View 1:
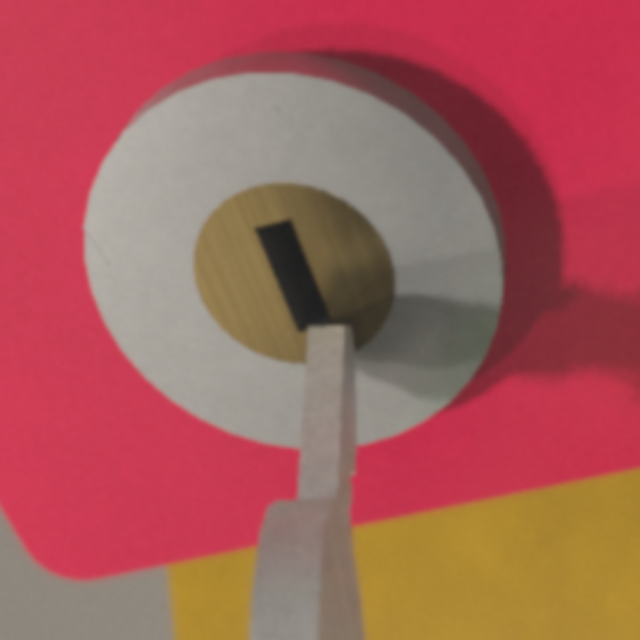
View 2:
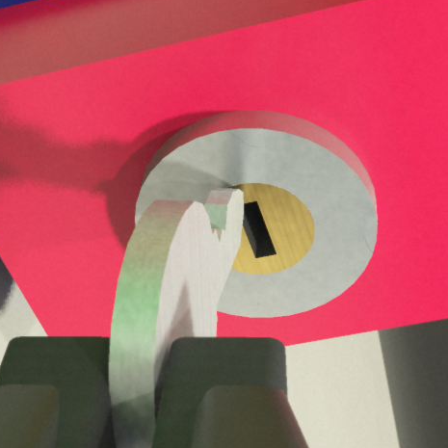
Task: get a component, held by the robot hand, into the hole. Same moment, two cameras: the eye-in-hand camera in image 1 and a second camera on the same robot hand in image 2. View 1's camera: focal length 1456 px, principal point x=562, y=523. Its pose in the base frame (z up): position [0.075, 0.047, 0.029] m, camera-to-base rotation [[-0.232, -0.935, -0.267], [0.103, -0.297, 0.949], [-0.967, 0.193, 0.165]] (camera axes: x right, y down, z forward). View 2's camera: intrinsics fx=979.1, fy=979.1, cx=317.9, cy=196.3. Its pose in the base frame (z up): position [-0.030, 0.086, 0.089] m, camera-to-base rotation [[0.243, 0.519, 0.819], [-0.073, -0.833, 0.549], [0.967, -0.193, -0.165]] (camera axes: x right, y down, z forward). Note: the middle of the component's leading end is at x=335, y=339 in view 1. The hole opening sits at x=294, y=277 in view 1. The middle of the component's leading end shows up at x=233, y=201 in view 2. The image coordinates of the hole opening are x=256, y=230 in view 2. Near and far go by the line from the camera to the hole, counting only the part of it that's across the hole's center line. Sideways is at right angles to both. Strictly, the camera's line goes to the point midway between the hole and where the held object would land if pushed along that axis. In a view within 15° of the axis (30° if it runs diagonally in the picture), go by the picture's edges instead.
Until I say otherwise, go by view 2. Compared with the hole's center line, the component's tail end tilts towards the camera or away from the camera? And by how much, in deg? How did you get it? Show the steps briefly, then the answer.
Tip at x=233, y=201
30 mm back along its center line: x=175, y=331
If it were straight, that would be at x=205, y=394
The difference has a component of 51.0 px towards the camera
At about 7.47 px/mm, that's 51.0 / 7.47 = 6.8 mm
Its tail end leans asin(6.8 / 30) = 13° that way, so its tip points away from the camera
Answer: 13 degrees towards
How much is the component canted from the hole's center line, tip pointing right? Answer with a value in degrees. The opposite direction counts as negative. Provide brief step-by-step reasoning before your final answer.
Tip at x=233, y=201
30 mm back along its center line: x=175, y=331
If it were straight, that would be at x=205, y=394
The difference has a component of 37.0 px left
At about 10.89 px/mm, that's 37.0 / 10.89 = 3.4 mm
Its tail end leans asin(3.4 / 30) = 7° that way, so its tip points right
Answer: 7
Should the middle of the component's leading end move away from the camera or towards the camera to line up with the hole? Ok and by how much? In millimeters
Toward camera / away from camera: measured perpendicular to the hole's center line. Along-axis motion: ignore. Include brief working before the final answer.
View 2: tip at x=233, y=201, hole at x=256, y=230
View 1: tip at x=335, y=339, hole at x=294, y=277
Let g be the gap along the axis, d the offset away from view 2's camera, and s the offset to the right in view 2
s ≈ -3.2 mm
In view 2 it looks -3.1 mm out along the axis: 0.63 g + 0.77 d + 0.02 s = -3.1
In view 1 it looks 3.2 mm out along the axis: 0.49 g - 0.84 d + 0.22 s = 3.2
Solving: g = 0.5 mm, d = -4.4 mm
Answer: 4.4 mm away
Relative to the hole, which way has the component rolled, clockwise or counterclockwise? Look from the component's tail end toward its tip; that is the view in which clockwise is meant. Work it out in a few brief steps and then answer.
Across its tip, its midline runs from x=222, y=201 to x=243, y=201
Matched to the hole, that would run from x=223, y=203 to x=243, y=199
So it's rolled about 14° clockwise
Answer: clockwise
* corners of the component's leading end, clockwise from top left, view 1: x=315, y=328, x=350, y=326, x=354, y=351, x=320, y=353
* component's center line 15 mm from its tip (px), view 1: x=328, y=497
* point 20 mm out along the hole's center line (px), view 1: x=240, y=432
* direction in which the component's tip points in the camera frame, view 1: [-0.06, -0.78, 0.63]
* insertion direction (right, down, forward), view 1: [0.02, -0.60, 0.80]
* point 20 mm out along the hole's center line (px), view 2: x=243, y=349
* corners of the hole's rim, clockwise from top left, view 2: x=234, y=205, x=256, y=200, x=277, y=254, x=255, y=258
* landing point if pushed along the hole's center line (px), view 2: x=233, y=198
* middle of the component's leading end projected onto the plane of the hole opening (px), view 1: x=336, y=336
